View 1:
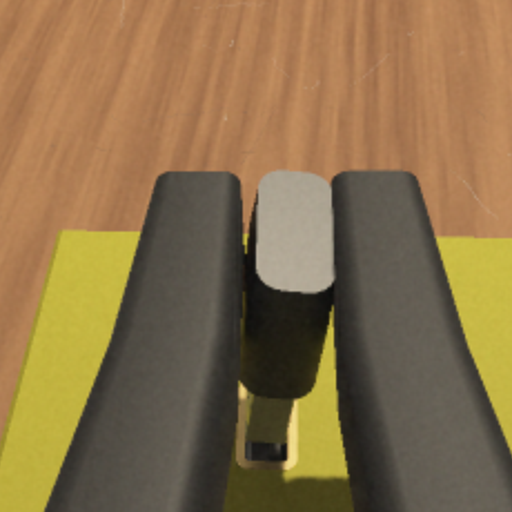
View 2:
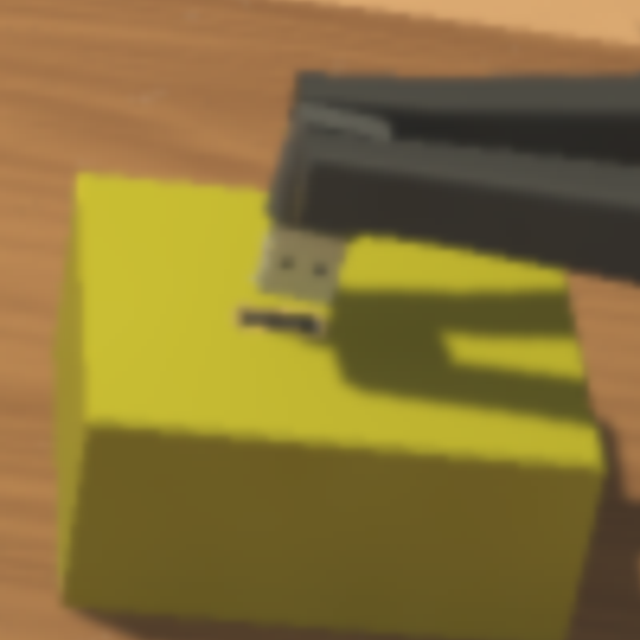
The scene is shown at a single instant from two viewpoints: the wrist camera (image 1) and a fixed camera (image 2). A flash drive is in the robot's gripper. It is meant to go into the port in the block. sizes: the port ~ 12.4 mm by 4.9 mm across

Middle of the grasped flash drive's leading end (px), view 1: [266, 393]
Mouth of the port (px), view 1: [267, 414]
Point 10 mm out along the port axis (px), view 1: [265, 357]
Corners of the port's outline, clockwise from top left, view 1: [249, 370], [289, 371], [287, 462], [244, 460]
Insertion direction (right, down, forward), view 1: [0.06, 0.84, 0.54]
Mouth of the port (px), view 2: [279, 320]
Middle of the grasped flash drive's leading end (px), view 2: [291, 293]
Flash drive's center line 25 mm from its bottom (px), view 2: [335, 148]
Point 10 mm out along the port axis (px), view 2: [289, 266]
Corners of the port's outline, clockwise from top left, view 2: [239, 308], [317, 315], [319, 333], [240, 325]
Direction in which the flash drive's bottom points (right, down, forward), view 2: [-0.26, 0.84, 0.48]
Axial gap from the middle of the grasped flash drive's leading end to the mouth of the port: 5.3 mm
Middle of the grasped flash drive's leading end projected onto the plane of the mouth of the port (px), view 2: [286, 321]
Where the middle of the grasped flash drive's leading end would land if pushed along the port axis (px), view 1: [267, 422]
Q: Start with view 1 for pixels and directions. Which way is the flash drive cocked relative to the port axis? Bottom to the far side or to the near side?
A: Far side
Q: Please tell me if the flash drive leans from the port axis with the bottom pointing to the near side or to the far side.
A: Far side
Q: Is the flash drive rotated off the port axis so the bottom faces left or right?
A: Left
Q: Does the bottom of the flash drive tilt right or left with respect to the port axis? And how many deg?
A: Left, 7°
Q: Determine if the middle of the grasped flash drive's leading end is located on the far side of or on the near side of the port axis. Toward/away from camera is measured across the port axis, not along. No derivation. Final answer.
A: Near side
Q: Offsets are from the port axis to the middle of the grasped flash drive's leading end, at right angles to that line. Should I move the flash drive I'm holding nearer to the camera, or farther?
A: I should move it farther.
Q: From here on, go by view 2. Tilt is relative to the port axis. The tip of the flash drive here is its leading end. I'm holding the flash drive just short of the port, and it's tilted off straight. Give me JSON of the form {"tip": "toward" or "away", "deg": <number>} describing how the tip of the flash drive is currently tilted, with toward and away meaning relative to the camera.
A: {"tip": "toward", "deg": 8}
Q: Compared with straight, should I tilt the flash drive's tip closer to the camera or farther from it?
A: Farther from the camera.
